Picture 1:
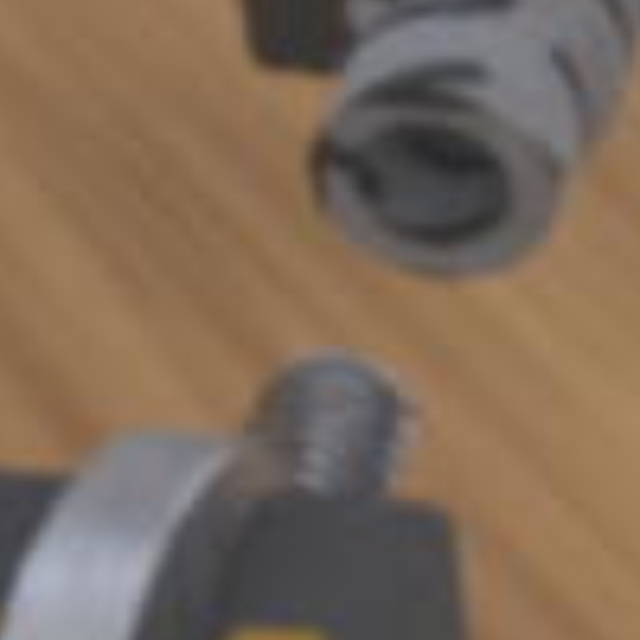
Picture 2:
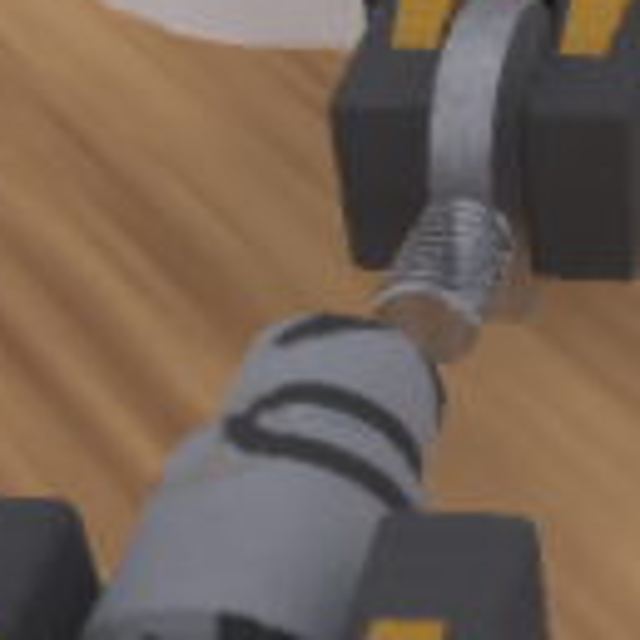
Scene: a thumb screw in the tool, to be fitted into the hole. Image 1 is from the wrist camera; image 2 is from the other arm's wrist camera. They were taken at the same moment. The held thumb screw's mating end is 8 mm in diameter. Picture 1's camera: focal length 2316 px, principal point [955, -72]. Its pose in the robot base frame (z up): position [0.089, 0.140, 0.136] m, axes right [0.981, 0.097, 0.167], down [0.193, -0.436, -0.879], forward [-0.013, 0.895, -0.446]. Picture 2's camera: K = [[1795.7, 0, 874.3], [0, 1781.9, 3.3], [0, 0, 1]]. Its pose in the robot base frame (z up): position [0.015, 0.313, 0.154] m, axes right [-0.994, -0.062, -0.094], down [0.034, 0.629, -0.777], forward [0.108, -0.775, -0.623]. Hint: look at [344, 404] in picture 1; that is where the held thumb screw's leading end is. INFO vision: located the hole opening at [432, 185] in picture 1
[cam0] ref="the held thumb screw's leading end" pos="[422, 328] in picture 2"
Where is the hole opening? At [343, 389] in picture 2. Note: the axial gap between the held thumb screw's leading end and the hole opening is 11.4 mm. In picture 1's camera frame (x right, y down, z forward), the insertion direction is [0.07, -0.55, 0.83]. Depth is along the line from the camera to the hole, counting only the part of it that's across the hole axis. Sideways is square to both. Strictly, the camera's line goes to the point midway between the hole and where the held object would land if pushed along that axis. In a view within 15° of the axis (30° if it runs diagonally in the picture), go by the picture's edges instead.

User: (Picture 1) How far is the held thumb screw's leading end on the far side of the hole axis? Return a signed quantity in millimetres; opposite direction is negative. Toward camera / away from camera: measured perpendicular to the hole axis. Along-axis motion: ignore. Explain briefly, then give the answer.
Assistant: Picture 1: tip at [344, 404], hole at [432, 185]
Picture 2: tip at [422, 328], hole at [343, 389]
Let g be the gap along the axis, d the offset away from picture 1's camera, and s the offset to the right in picture 1
s ≈ 0.0 mm
In picture 1 it looks 11.6 mm out along the axis: 0.68 g + 0.73 d = 11.6
In picture 2 it looks 5.7 mm out along the axis: 0.73 g - 0.49 d - 0.47 s = 5.7
Solving: g = 11.4 mm, d = 5.3 mm
=> +5.3
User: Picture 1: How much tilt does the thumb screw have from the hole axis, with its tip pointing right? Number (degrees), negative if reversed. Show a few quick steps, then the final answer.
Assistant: Tip at [344, 404]
10 mm back along its center line: [265, 557]
If it were straight, that would be at [281, 560]
The difference has a component of 15.9 px left
At about 21.93 px/mm, that's 15.9 / 21.93 = 0.7 mm
Its rear end leans asin(0.7 / 10) = 4° that way, so its tip points right
=> +4
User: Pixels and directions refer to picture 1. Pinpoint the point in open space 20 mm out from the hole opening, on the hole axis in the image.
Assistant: [318, 466]
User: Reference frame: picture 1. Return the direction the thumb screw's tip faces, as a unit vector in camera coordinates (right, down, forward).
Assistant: [0.15, -0.54, 0.83]
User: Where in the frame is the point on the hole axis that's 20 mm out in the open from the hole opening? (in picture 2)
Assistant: [418, 200]
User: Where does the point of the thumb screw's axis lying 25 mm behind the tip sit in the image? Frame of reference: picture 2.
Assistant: [516, 126]
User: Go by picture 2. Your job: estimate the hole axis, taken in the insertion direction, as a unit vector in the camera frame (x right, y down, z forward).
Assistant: [-0.03, 0.53, -0.85]
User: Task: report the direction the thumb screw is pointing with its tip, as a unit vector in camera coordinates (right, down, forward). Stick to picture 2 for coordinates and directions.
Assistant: [-0.10, 0.53, -0.84]
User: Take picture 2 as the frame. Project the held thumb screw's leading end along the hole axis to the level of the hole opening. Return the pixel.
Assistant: [381, 444]
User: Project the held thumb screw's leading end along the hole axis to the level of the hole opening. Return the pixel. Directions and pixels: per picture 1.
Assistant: [405, 253]
